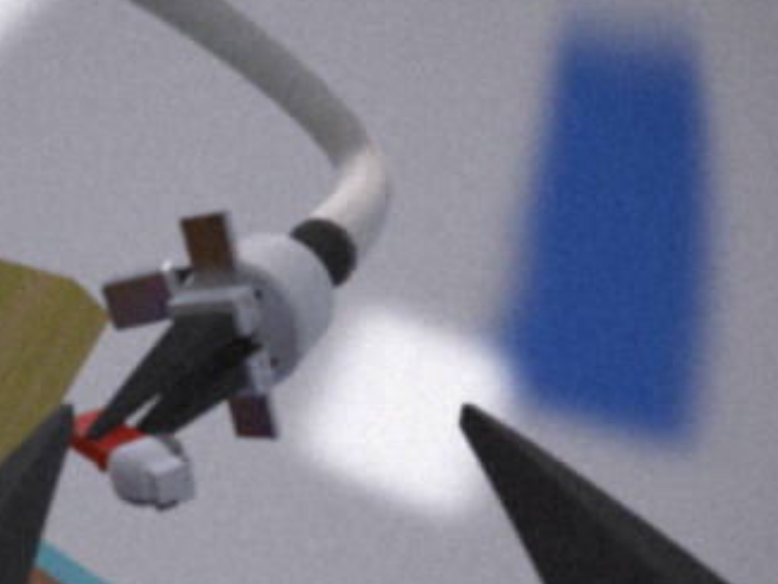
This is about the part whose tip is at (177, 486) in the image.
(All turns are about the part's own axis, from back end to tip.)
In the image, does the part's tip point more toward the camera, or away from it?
toward

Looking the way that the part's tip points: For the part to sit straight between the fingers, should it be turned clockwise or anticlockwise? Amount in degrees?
10 deg clockwise
